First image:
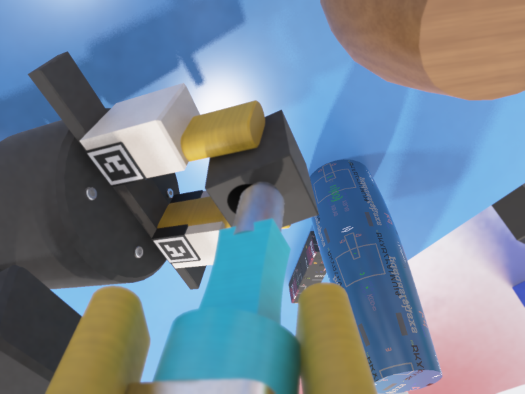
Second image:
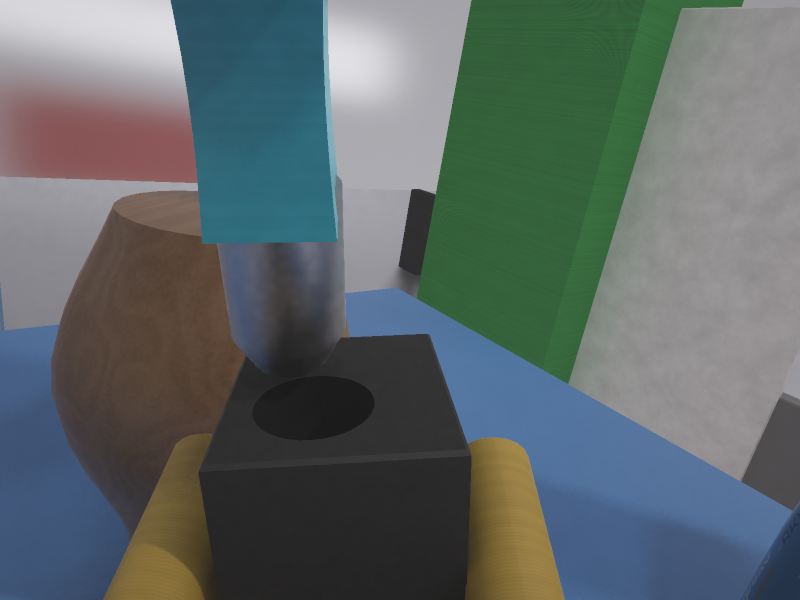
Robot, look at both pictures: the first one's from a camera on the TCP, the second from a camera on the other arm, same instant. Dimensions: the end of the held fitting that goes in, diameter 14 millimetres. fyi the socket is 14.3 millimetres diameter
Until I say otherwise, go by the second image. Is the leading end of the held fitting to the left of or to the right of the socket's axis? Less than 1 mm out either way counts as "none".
Left
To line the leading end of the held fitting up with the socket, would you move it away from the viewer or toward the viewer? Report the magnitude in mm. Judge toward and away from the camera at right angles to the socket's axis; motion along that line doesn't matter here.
Toward, 7.4 mm
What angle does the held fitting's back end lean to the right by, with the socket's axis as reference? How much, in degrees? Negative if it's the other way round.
0
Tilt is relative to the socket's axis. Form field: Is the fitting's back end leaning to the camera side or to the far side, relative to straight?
The back end leans 11° to the camera side.
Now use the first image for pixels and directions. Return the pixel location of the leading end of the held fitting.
(264, 193)
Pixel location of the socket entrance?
(248, 201)
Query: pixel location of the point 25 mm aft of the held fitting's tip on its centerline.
(252, 255)
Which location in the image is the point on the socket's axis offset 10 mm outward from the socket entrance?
(248, 220)
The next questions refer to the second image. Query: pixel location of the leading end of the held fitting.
(291, 353)
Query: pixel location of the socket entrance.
(314, 404)
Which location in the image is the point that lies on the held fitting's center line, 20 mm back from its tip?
(278, 206)
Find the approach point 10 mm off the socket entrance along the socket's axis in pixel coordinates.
(308, 326)
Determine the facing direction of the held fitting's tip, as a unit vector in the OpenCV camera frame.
[-0.02, 0.86, 0.51]
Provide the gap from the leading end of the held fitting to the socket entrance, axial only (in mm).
3.5 mm
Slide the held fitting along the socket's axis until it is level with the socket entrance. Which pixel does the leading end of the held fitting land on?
(293, 377)
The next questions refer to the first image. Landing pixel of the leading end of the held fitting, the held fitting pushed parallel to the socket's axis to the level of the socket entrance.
(263, 186)
